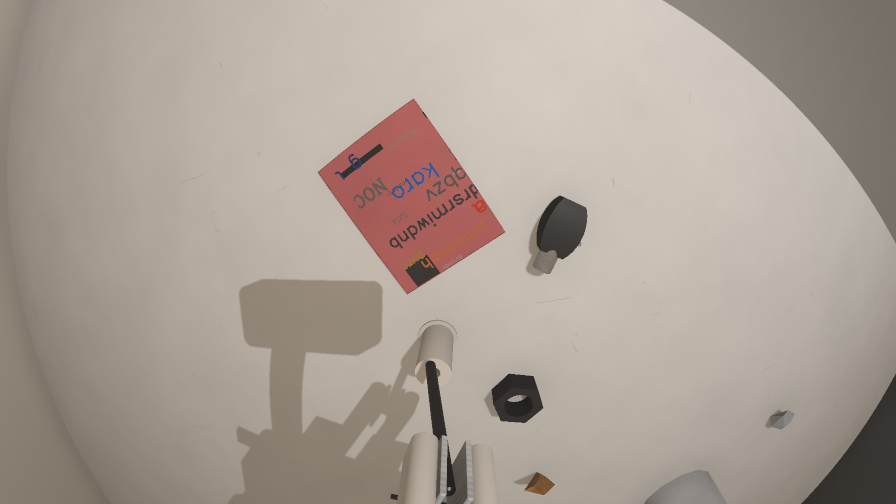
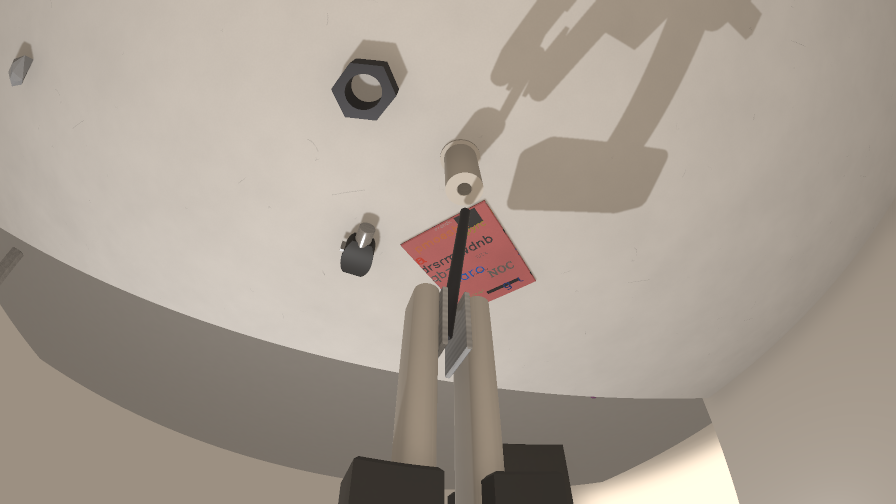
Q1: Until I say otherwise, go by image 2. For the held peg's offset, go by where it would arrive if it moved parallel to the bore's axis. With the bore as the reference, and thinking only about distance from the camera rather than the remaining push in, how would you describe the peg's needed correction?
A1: Closer to the camera

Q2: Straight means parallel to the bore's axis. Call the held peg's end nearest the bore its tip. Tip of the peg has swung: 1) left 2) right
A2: 2

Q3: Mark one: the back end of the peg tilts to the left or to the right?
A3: left

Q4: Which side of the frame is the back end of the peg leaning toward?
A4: Left
